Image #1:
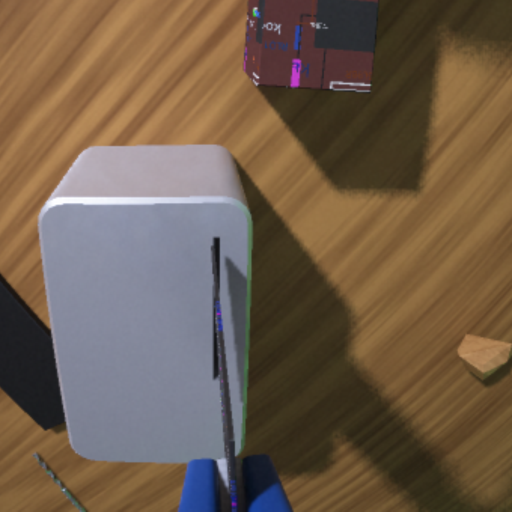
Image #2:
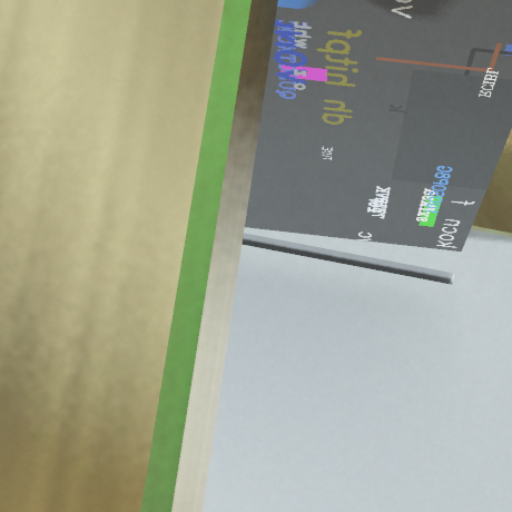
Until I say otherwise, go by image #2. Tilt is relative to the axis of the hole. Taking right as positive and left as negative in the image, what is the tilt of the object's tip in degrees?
4°

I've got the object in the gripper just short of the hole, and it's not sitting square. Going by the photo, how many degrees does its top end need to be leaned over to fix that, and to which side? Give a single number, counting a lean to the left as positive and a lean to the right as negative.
-4°

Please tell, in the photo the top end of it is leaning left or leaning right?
left

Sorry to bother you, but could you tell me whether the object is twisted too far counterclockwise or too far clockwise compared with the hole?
Counterclockwise

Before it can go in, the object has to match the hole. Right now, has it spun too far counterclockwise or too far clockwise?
counterclockwise
